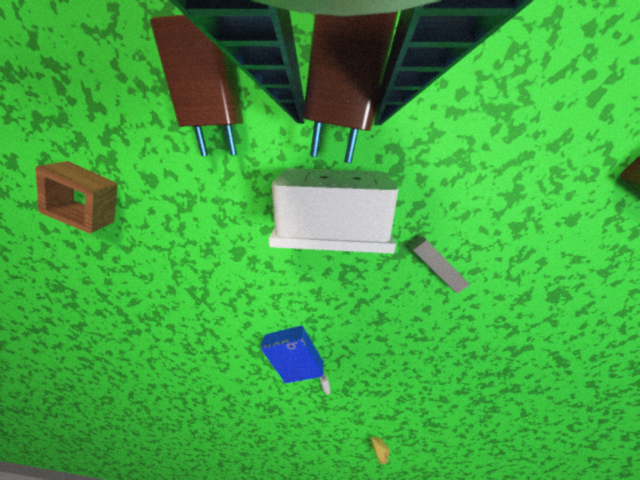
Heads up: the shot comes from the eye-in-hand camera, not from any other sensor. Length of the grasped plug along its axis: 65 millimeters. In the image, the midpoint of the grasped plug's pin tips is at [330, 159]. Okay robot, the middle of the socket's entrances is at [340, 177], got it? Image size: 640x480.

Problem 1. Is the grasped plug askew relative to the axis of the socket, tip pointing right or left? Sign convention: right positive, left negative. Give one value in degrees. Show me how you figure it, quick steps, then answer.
Tip at [330, 159]
50 mm back along its center line: [350, 47]
If it were straight, that would be at [334, 45]
The difference has a component of 15.6 px right
At about 2.2 px/mm, that's 15.6 / 2.2 = 7.1 mm
Its tail end leans asin(7.1 / 50) = 8° that way, so its tip points left
=> -8
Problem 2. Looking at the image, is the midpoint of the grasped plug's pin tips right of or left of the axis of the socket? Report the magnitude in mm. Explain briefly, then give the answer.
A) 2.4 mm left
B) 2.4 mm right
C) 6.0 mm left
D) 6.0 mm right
Tip at [330, 159], socket at [340, 177]
Gap along the axis ≈ 10.5 mm
Pushed straight in, it lands at [329, 178]
Its miss has a component of 10.5 px left
Scale that way ≈ 1.75 px/mm
Offset = 10.5 / 1.75 = 6.0 mm
=> C
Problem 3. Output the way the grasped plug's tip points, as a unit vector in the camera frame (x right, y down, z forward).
[-0.16, 0.88, 0.45]
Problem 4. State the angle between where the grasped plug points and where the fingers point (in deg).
61 deg
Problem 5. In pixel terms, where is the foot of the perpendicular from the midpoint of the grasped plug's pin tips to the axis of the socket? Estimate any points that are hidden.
[341, 159]
